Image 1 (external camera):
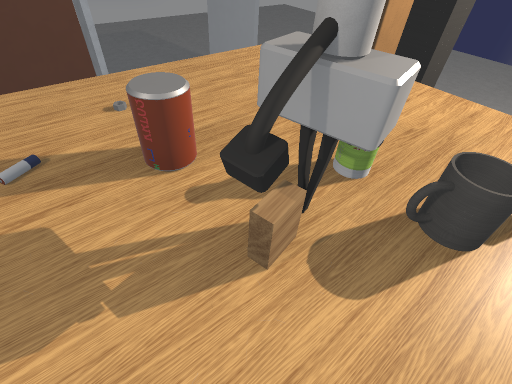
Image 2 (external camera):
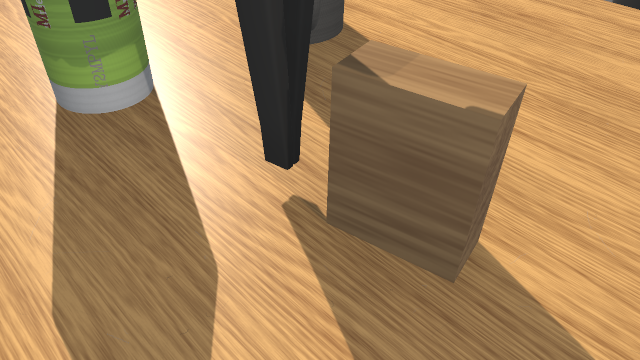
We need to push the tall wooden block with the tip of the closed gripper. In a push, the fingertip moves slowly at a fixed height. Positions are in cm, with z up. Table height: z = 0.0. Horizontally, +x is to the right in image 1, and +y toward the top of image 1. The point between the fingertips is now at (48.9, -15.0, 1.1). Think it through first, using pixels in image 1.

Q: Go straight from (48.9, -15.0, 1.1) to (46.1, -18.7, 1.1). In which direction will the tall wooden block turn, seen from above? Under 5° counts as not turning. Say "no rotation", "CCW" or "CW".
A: Center of mass: (275, 224)
Path: (302, 208) to (280, 232)
The line of the push goes through the center of mass.
That leaves almost no lever to turn it.
Answer: no rotation
